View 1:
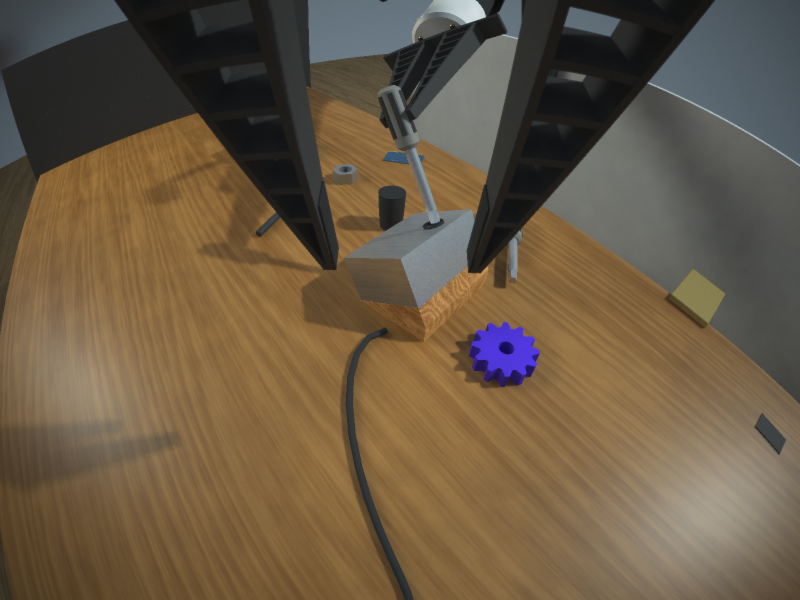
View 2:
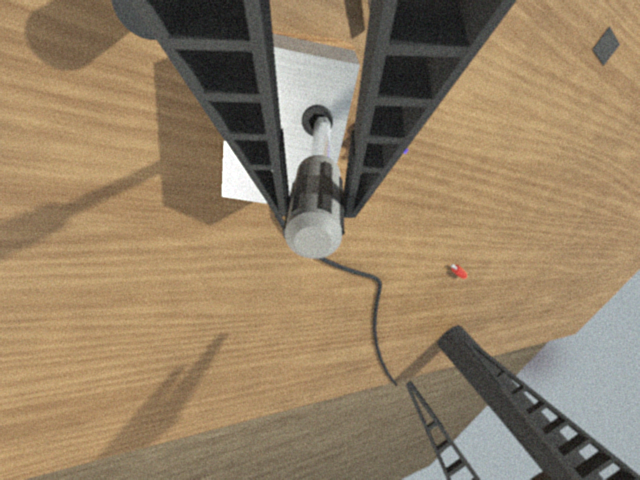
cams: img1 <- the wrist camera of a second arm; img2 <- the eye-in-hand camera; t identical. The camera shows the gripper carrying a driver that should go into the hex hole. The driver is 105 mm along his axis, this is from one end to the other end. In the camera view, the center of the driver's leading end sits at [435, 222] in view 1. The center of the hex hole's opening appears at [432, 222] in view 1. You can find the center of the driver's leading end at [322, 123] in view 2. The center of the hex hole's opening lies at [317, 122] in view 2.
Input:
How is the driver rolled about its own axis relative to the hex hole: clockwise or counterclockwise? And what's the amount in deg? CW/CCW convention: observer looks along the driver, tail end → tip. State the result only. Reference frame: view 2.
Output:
counterclockwise, 9°

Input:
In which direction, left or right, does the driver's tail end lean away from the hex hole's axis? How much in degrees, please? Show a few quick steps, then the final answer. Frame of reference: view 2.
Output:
Tip at [322, 123]
50 mm back along its center line: [319, 163]
If it were straight, that would be at [322, 164]
The difference has a component of 3.2 px left
At about 2.45 px/mm, that's 3.2 / 2.45 = 1.3 mm
Its tail end leans asin(1.3 / 50) = 1° that way, so its tip points right
Answer: left, 1°

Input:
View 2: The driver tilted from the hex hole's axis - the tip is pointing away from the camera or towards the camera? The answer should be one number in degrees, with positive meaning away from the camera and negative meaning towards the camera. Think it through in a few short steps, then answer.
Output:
Tip at [322, 123]
50 mm back along its center line: [319, 163]
If it were straight, that would be at [322, 164]
The difference has a component of 0.7 px towards the camera
At about 2.27 px/mm, that's 0.7 / 2.27 = 0.3 mm
Its tail end leans asin(0.3 / 50) = 0° that way
Answer: 0
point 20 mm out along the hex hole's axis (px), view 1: [424, 197]
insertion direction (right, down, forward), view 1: [0.32, 0.85, 0.41]
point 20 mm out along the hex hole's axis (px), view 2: [316, 136]
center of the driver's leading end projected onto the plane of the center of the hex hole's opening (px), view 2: [322, 123]
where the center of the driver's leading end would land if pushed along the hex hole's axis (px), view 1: [435, 222]

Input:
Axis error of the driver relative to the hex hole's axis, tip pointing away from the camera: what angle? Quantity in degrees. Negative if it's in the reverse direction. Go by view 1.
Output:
-1
